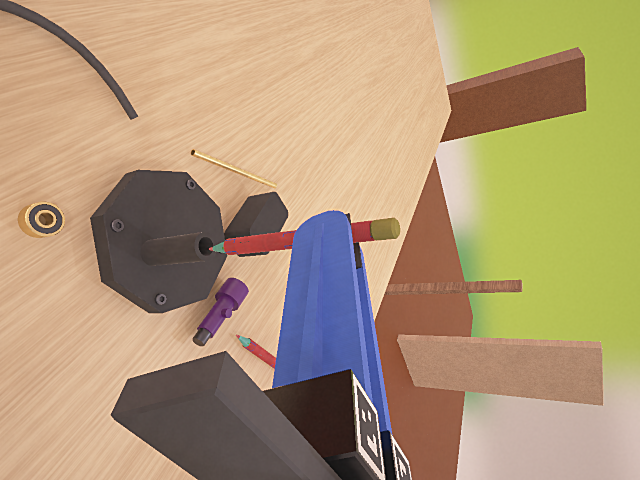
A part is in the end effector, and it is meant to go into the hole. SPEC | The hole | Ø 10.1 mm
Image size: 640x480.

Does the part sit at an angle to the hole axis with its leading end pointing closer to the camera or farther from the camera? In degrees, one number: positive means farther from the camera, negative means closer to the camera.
0.0
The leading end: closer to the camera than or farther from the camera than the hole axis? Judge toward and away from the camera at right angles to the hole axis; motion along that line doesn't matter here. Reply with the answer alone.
closer
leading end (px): (209,249)
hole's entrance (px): (206,246)
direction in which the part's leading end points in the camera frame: [-0.86, 0.09, 0.51]
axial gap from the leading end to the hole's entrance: 5 mm
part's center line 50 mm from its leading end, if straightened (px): (289,240)
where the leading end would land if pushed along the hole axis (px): (202,249)
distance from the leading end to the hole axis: 3 mm
